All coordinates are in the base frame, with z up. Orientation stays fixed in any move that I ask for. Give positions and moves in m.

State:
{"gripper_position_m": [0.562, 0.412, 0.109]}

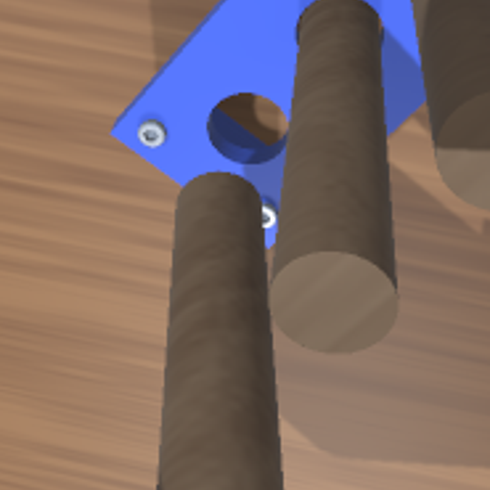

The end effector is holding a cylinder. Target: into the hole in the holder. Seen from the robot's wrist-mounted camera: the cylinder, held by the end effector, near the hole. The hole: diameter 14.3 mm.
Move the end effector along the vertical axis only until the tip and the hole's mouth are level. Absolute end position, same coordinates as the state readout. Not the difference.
[0.562, 0.412, 0.083]
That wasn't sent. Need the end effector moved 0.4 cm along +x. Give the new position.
[0.566, 0.412, 0.109]
